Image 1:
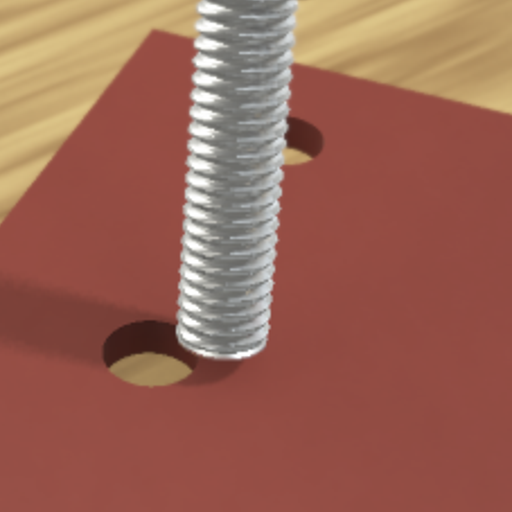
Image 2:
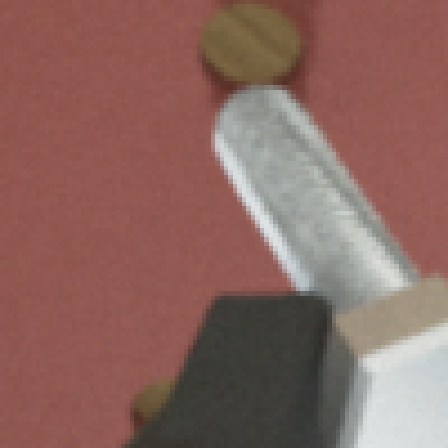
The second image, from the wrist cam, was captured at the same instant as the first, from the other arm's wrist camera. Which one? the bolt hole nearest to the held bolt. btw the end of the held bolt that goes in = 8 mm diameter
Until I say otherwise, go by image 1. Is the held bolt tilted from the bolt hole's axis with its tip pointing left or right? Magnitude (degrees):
left, 1°
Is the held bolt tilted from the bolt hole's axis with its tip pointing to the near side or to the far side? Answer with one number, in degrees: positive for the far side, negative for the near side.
-14
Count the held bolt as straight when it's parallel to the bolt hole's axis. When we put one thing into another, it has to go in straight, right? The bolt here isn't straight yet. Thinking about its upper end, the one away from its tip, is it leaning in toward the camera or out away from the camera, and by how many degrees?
Out away from the camera, 14 degrees.
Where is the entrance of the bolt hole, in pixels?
(151, 352)
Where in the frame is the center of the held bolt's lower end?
(221, 340)
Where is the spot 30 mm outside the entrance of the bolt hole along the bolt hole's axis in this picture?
(160, 53)
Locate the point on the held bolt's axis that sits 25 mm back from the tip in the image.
(243, 58)
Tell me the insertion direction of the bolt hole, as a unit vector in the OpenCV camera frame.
[-0.02, 0.73, 0.69]
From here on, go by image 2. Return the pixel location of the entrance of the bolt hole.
(250, 52)
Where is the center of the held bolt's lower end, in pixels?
(259, 128)
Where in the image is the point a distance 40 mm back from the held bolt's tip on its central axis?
(403, 356)
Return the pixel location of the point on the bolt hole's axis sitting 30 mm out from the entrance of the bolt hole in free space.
(248, 211)
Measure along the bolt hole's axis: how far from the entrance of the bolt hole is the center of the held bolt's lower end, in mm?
2.0 mm
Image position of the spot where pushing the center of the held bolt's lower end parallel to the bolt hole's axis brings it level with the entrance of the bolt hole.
(259, 119)
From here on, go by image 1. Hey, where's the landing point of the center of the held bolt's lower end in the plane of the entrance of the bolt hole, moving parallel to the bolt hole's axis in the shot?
(220, 357)
